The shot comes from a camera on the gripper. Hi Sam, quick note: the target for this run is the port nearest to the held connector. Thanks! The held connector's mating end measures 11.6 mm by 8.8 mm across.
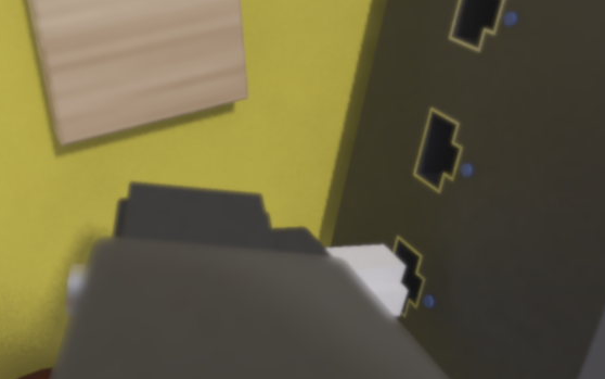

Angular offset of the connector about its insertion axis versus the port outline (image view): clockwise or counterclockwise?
clockwise
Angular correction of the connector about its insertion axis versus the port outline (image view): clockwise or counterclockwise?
counterclockwise
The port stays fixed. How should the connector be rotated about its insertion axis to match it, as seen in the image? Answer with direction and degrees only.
counterclockwise 3.0 degrees
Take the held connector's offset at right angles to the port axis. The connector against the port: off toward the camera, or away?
toward the camera
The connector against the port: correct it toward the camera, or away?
away
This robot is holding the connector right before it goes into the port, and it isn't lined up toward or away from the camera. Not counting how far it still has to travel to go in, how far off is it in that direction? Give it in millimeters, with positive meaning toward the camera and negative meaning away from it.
+5 mm
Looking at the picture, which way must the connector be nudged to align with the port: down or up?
Up
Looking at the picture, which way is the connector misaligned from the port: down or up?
Down
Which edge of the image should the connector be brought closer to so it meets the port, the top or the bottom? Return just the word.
top
